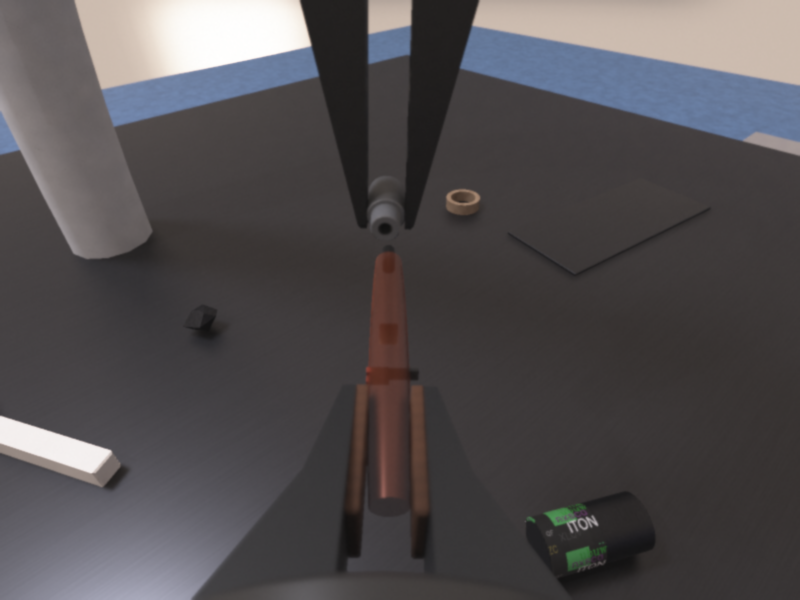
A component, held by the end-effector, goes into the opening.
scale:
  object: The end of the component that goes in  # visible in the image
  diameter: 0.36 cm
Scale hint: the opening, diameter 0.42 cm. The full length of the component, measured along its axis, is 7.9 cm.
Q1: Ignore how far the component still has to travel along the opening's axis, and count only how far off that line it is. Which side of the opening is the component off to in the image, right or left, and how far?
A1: Right, 1 mm

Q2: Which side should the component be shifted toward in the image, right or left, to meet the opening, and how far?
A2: Left, 1 mm

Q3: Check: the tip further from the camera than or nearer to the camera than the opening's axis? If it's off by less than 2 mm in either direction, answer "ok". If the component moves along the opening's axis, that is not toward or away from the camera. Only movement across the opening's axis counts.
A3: ok
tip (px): (388, 249)
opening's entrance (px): (385, 229)
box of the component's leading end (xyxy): [382, 244, 394, 254]
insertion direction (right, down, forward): [0.00, -0.65, 0.76]
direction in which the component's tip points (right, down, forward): [-0.02, -0.66, 0.75]
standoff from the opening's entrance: 9 mm
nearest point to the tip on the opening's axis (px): (384, 246)
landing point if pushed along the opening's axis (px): (389, 232)
